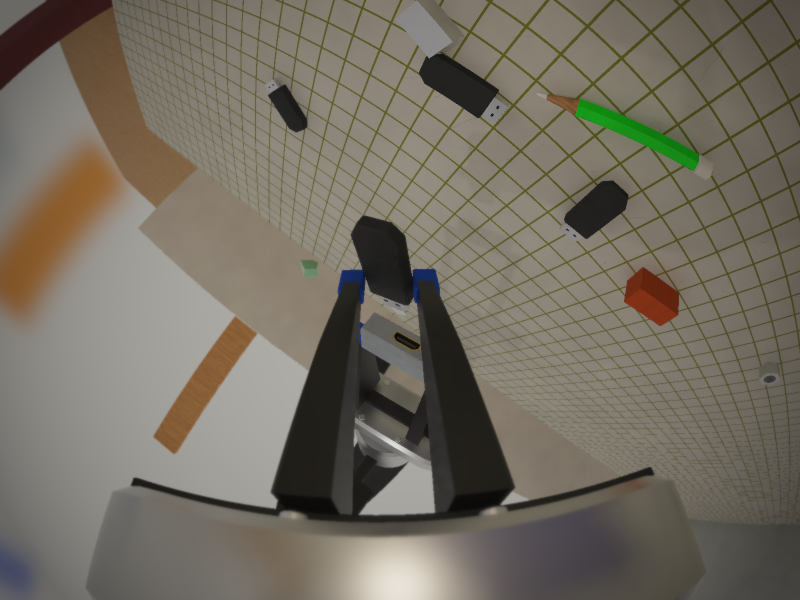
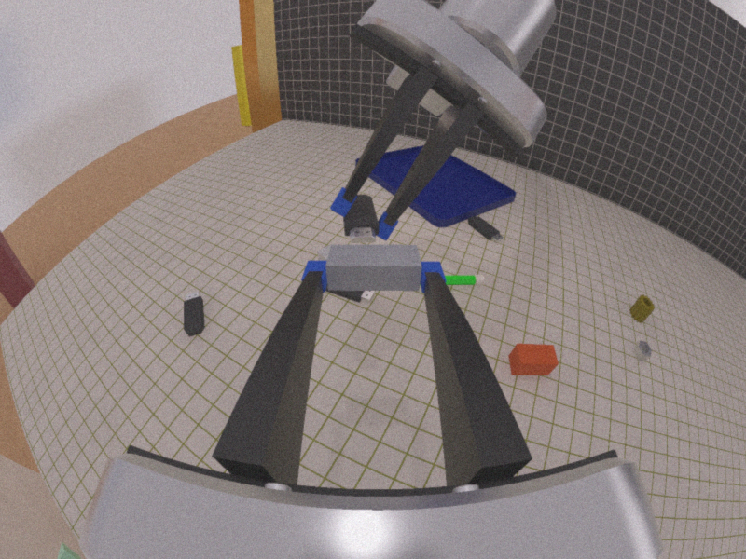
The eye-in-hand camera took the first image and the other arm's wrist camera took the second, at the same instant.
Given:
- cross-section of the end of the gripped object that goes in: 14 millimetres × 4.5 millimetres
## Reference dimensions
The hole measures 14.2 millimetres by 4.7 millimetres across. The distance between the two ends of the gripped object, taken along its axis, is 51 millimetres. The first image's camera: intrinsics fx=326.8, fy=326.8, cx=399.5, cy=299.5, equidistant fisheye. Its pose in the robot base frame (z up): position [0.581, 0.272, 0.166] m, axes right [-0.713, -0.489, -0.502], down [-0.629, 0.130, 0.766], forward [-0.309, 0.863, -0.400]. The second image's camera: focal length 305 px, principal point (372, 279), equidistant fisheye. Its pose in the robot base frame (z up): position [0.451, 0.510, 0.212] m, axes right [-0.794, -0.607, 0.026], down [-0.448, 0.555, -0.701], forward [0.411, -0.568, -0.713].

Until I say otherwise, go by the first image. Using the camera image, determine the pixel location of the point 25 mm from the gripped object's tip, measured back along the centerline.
(386, 270)
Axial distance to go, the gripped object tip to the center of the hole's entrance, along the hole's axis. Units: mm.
21.5 mm
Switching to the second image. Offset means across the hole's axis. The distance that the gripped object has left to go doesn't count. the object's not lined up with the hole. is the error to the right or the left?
to the left
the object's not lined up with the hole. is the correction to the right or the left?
to the right
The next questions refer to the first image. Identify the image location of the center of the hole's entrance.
(406, 341)
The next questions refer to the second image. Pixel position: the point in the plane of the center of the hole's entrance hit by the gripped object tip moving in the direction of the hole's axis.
(362, 259)
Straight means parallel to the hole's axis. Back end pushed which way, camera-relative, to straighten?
Away from the camera.
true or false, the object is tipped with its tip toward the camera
false
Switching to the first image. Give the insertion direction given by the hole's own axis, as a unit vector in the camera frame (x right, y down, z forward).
[-0.06, 0.61, 0.79]
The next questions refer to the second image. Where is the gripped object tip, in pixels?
(363, 239)
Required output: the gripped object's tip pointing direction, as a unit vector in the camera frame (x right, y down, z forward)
[0.13, 0.68, -0.72]
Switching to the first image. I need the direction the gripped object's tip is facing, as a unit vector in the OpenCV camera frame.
[0.13, 0.56, 0.81]
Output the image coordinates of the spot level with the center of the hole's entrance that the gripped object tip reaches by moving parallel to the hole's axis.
(393, 329)
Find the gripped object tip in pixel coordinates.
(395, 304)
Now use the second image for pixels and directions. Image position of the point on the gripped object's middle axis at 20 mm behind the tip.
(360, 220)
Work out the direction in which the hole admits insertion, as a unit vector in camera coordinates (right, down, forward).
[-0.01, 0.58, -0.82]
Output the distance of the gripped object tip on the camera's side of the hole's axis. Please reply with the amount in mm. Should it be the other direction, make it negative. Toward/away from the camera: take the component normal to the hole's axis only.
-3.0
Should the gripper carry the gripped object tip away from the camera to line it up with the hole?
no
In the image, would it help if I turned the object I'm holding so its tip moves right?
No
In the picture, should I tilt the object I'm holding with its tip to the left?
Yes
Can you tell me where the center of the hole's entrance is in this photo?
(381, 255)
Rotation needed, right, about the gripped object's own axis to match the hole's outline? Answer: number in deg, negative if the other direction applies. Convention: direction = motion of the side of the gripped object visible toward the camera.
-2
